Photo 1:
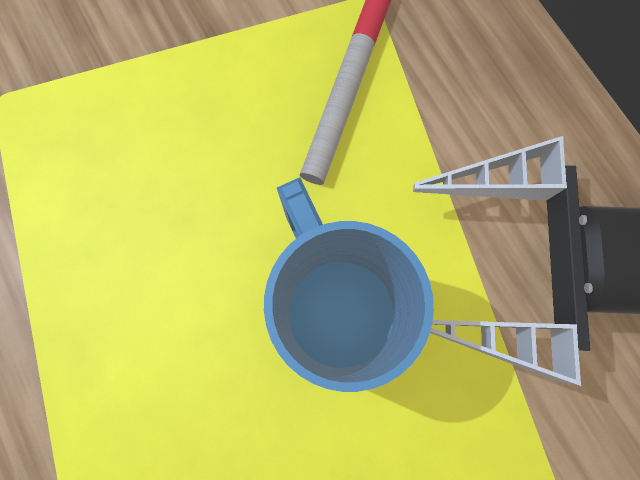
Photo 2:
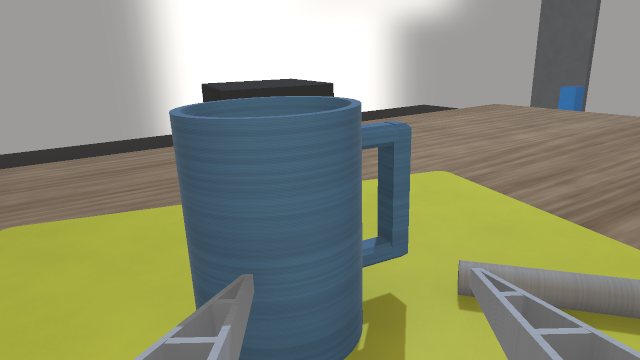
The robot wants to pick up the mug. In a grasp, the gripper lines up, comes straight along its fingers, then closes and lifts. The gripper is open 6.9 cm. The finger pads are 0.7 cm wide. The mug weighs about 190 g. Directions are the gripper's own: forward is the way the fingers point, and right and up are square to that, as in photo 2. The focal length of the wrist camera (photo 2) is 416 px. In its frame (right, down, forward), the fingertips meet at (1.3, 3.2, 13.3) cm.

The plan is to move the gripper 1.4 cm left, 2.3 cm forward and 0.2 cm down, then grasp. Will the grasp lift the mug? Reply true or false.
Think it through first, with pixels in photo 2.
Open fingertips: (227, 256) and (412, 251)
Their height above the table: 3.9 cm
Way in: a finger hits the mug at (218, 285).
Answer: false
